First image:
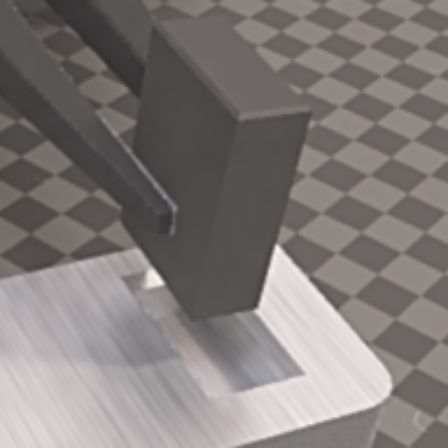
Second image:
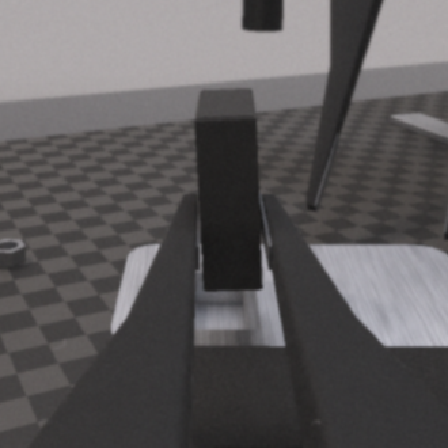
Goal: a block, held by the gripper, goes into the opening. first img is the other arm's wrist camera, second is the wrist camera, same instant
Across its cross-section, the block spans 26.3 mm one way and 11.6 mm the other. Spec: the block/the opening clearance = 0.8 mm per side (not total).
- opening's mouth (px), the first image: (210, 324)
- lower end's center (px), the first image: (186, 267)
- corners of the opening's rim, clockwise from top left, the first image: (136, 281), (205, 265), (289, 369), (216, 389)
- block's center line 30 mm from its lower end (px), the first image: (224, 93)
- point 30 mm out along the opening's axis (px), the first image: (241, 163)
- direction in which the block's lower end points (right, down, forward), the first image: [-0.11, 0.67, 0.73]
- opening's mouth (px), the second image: (216, 291)
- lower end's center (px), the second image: (232, 263)
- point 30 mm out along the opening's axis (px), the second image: (217, 158)
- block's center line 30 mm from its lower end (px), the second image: (226, 124)
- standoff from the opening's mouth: 8.7 mm
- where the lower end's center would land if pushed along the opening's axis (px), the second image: (232, 302)
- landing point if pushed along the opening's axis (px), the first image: (179, 310)
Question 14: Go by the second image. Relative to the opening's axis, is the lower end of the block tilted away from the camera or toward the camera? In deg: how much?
0°
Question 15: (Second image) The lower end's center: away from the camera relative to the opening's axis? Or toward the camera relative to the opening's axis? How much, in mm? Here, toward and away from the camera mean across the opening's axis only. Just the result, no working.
toward, 4.8 mm
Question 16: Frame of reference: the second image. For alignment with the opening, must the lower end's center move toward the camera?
no
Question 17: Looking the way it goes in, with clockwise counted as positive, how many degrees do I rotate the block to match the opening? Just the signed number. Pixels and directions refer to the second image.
-2
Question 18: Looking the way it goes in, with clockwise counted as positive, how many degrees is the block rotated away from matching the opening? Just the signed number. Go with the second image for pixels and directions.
+2
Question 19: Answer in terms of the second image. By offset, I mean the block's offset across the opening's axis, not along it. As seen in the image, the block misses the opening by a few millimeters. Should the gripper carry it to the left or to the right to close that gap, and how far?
To the left, 3.4 mm
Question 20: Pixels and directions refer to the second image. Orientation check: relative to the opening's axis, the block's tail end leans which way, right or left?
left
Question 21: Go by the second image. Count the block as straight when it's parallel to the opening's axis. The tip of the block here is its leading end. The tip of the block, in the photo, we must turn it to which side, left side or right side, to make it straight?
left
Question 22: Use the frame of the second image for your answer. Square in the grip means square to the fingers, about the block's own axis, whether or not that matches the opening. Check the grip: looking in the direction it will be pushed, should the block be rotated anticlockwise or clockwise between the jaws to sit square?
It should be rotated anticlockwise between the jaws.
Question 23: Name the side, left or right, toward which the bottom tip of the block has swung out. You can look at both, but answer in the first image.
left
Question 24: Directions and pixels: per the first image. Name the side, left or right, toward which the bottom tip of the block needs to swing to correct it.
right
